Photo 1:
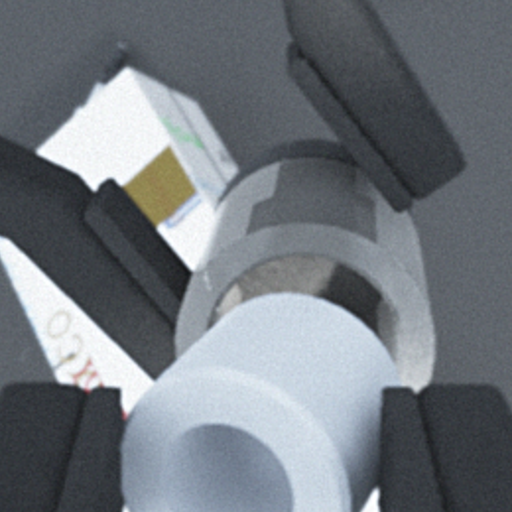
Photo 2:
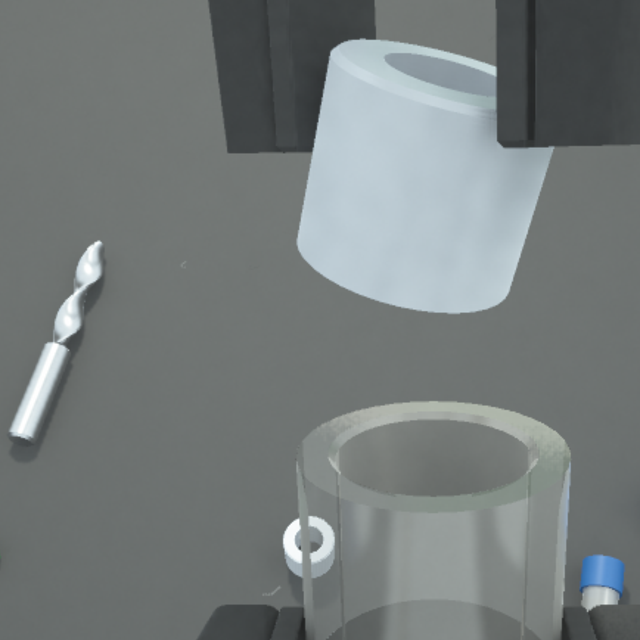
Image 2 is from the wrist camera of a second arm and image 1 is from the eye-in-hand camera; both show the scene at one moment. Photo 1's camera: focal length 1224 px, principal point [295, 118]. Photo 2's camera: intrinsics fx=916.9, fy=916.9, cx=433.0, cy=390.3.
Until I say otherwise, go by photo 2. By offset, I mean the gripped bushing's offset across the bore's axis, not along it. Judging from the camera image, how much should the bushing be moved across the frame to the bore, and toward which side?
2 mm toward the right
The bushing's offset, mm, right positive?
-2 mm
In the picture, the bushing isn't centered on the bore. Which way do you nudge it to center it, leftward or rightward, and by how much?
Rightward, 2 mm
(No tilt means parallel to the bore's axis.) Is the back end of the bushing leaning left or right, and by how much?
Right, 14°
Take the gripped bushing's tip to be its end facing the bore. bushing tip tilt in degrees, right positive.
-14
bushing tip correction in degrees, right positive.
14
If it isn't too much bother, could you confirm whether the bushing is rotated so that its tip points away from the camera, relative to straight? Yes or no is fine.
Yes
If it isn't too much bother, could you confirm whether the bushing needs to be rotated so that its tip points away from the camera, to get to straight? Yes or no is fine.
No
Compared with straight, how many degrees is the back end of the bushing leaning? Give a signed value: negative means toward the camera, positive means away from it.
-11°
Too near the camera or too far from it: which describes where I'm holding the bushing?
Too near the camera.
